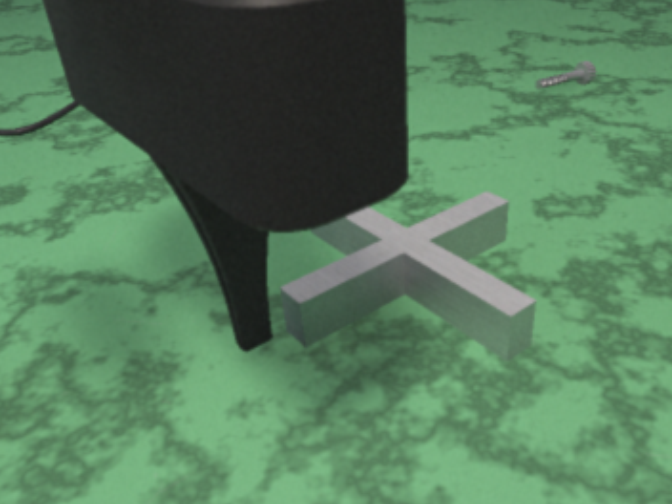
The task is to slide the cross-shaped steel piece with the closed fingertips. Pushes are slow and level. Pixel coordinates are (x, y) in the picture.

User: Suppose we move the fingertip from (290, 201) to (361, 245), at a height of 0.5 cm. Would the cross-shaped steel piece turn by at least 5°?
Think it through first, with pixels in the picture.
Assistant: In the picture, it goes mostly right.
The center of mass is at (405, 261). Projected to the push's height, it's at (406, 273).
The push's line passes through the center of mass.
Pushing right, through the center of mass, slides it with almost no turn.
Answer: No.
